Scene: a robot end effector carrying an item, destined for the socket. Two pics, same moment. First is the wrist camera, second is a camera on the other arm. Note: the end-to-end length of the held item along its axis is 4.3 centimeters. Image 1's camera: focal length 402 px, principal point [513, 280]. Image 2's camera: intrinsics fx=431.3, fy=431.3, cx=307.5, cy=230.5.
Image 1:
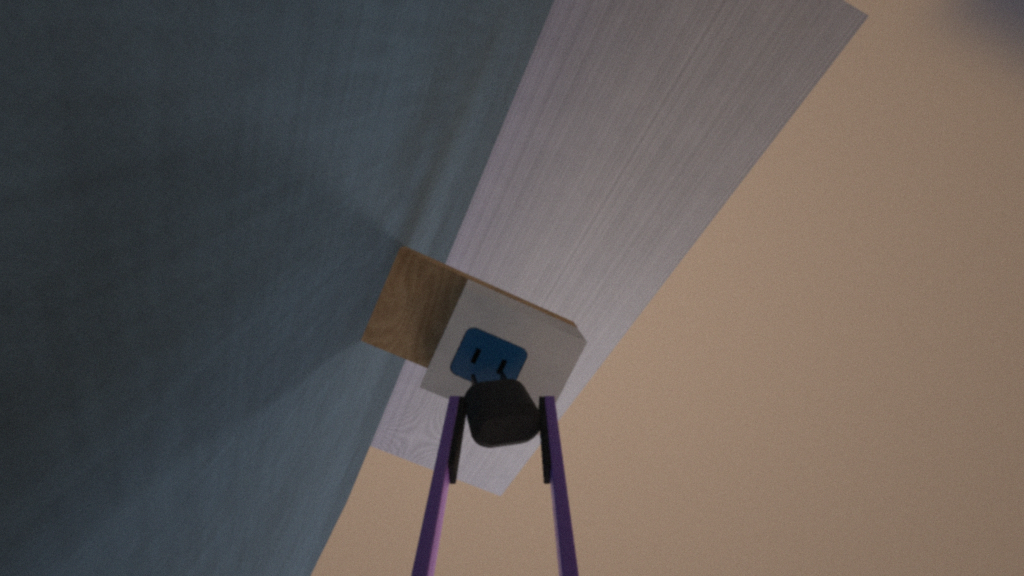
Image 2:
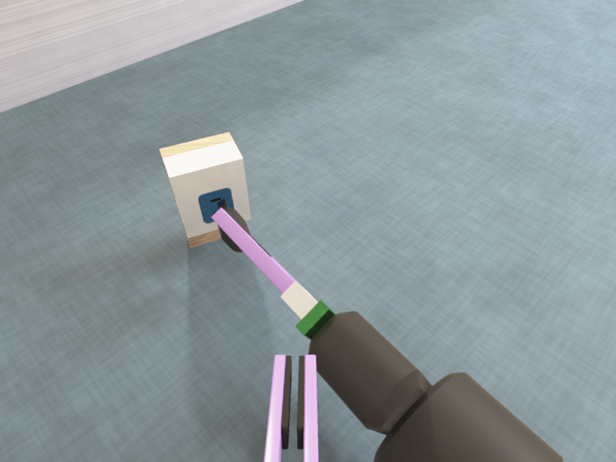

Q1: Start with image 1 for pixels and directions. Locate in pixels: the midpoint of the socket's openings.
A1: [488, 361]
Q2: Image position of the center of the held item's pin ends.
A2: [487, 378]
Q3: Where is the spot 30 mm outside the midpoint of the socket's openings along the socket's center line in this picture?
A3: [487, 391]
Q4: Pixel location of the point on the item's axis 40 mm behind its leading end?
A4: [507, 425]
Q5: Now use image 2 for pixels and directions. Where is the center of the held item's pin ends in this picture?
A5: [226, 206]
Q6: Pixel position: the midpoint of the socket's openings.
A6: [217, 206]
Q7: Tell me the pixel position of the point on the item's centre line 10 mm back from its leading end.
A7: [228, 214]
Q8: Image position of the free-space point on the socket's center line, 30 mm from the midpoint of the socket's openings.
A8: [229, 234]
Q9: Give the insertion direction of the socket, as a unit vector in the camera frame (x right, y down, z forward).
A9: [-0.40, -0.68, 0.62]
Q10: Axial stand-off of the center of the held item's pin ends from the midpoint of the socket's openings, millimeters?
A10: 5.3 mm
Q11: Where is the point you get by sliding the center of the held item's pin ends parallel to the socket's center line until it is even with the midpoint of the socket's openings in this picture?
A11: [224, 202]
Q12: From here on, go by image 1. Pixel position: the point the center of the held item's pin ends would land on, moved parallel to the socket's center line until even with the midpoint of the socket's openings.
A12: [487, 374]
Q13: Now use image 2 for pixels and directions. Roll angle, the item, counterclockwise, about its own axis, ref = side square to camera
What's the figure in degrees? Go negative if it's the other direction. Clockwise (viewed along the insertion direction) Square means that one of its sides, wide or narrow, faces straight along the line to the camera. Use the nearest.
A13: 20
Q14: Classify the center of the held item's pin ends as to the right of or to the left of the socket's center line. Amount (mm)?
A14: Right, 5.9 mm
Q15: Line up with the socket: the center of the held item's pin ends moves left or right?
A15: Left
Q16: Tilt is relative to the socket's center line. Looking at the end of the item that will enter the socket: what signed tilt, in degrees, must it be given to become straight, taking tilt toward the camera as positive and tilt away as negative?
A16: 11°
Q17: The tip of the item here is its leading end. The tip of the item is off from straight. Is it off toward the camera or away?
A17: away
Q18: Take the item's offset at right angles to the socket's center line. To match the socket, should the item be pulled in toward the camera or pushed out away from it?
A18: Pushed out
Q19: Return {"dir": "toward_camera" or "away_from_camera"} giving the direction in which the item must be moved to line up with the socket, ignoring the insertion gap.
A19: {"dir": "away_from_camera"}
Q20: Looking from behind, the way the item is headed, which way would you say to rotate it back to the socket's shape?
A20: Clockwise.
